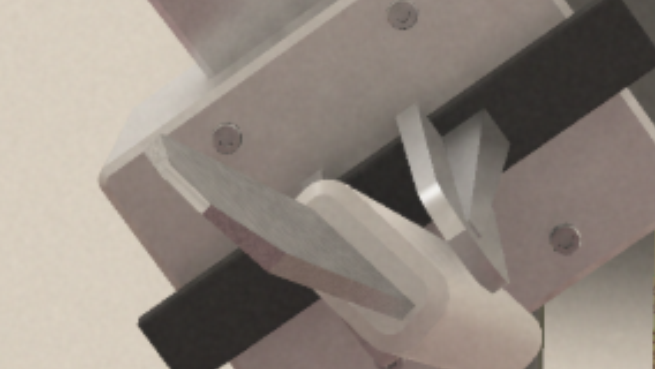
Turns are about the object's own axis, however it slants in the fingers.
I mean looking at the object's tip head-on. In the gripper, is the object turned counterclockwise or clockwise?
Counterclockwise
